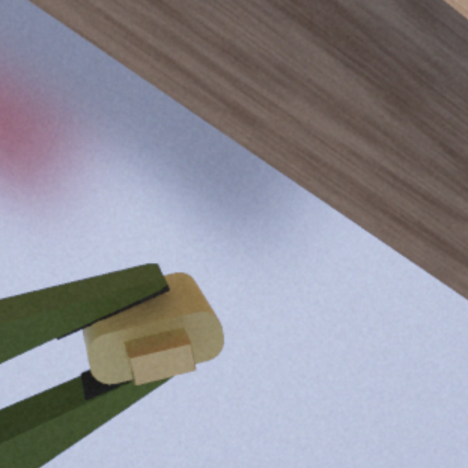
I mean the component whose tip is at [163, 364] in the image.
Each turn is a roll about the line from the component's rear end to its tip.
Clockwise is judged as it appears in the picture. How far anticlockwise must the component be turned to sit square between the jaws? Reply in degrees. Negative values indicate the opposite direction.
+11.4
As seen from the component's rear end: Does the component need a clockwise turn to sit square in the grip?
Yes
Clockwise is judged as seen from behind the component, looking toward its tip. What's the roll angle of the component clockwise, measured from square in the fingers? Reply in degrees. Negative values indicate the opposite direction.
-11.4
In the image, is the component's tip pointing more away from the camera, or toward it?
Toward
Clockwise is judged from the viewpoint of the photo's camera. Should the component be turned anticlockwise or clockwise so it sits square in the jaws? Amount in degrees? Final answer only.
11.4° anticlockwise
